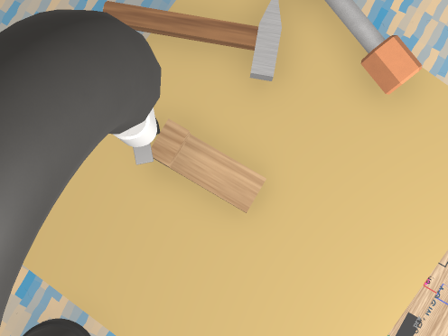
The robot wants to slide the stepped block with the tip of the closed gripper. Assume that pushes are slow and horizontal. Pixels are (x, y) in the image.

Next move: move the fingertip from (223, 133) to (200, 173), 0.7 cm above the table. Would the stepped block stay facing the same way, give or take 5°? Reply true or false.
false
